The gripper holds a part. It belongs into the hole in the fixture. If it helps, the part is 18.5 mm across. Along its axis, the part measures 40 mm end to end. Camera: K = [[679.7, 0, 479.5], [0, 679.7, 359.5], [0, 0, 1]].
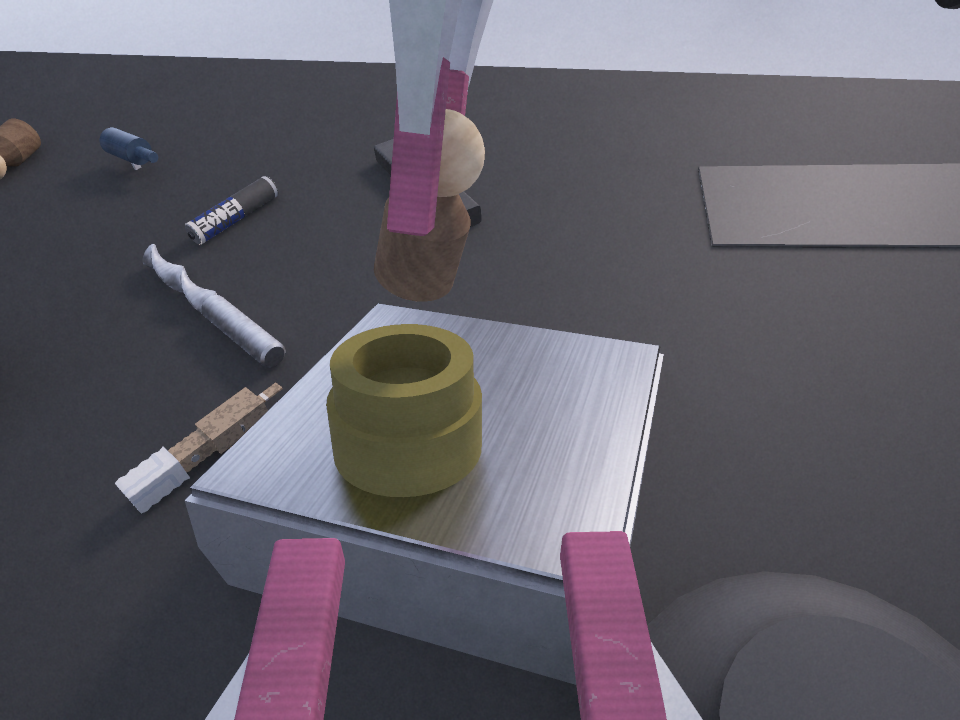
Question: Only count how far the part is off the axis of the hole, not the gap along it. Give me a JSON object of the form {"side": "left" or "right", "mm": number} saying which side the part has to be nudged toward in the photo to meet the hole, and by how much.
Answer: {"side": "left", "mm": 3.8}

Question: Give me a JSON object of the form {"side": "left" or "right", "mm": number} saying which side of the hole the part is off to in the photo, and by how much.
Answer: {"side": "right", "mm": 3.8}

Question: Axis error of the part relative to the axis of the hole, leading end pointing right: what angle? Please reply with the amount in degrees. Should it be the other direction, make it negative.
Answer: -12

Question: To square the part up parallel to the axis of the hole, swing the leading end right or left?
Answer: right

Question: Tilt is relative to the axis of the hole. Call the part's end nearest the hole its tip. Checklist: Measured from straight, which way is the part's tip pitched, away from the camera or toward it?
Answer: The tip is pitched 17° away from the camera.

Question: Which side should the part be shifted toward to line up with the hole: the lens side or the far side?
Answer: the lens side

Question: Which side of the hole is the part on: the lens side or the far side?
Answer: the far side
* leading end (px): (413, 275)
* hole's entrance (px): (402, 357)
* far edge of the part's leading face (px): (414, 251)
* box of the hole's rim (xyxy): [352, 333, 451, 383]
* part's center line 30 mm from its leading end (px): (441, 161)
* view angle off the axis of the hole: 60°
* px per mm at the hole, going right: 4.3
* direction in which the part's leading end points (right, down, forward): [-0.25, 0.67, 0.70]
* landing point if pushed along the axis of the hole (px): (417, 343)
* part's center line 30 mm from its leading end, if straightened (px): (406, 141)
